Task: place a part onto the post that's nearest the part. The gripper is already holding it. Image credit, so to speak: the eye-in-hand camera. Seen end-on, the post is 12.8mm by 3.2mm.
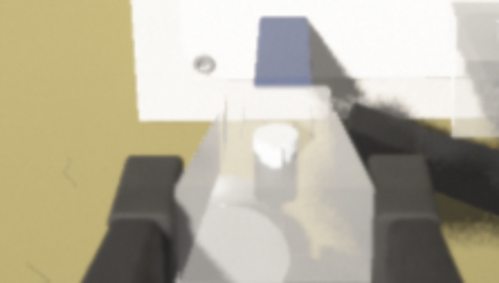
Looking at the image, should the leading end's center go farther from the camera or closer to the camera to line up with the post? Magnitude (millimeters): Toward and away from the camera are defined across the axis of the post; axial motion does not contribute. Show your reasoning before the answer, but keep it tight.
Leading end at (278, 110), post at (282, 83)
Gap along the axis ≈ 16.3 mm
Pushed straight on, it lands at (279, 74)
Its miss has a component of 8.6 px closer to the camera
Scale that way ≈ 4.17 px/mm
Offset = 8.6 / 4.17 = 2.1 mm
Answer: 2.1 mm farther
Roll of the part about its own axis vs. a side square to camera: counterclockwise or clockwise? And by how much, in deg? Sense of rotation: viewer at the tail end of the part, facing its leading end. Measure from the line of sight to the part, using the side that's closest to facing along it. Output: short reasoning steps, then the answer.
Across its leading end, its midline runs from (227, 110) to (329, 110)
Square to the camera, that would run from (227, 109) to (329, 111)
So it's rolled about 2° counterclockwise
Answer: 2° counterclockwise
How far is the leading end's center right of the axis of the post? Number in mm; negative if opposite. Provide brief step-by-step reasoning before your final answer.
Leading end at (278, 110), post at (282, 83)
Gap along the axis ≈ 16.3 mm
Pushed straight on, it lands at (279, 74)
Its miss has a component of 3.3 px left
Scale that way ≈ 4.6 px/mm
Offset = 3.3 / 4.6 = 0.7 mm
Answer: -0.7
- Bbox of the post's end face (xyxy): [253, 76, 311, 90]
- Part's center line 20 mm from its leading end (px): (276, 162)
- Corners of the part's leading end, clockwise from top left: (226, 85), (329, 85), (329, 134), (227, 134)
